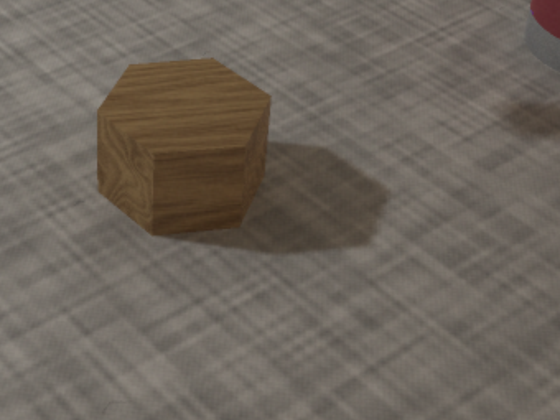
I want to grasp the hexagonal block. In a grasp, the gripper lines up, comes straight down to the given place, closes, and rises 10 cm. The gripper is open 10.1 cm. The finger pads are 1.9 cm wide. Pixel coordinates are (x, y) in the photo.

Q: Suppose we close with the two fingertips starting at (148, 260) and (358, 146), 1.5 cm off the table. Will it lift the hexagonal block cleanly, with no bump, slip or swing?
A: No.
